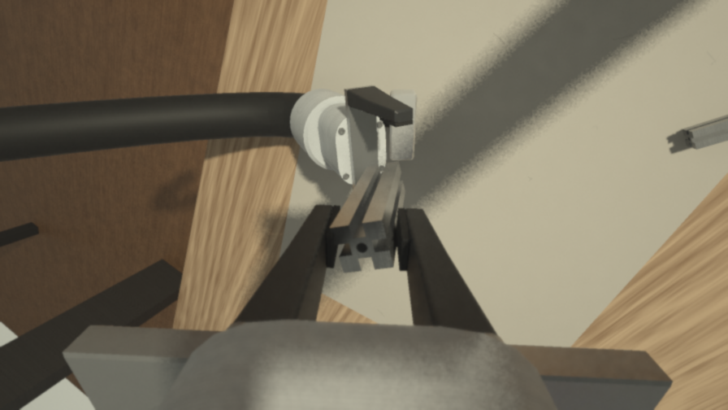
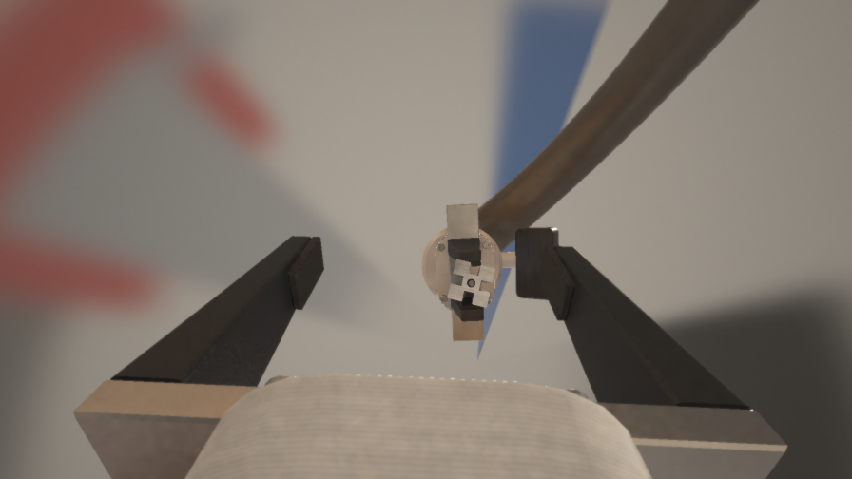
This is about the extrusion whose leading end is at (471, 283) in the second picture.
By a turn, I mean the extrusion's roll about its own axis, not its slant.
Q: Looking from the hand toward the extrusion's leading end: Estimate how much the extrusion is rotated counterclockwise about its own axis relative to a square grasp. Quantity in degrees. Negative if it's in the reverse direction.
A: 16

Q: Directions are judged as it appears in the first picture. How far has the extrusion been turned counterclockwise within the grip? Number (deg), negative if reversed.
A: 16

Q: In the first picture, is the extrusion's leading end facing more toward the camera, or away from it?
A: Away
